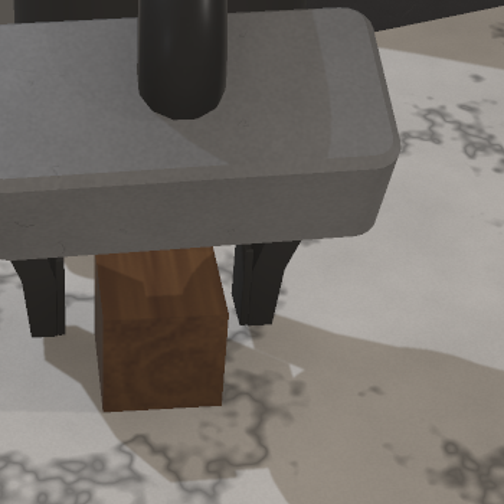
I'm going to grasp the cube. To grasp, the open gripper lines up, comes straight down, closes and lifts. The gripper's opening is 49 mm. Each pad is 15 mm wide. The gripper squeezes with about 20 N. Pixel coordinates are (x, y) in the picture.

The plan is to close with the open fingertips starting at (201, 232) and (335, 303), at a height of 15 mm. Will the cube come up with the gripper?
No
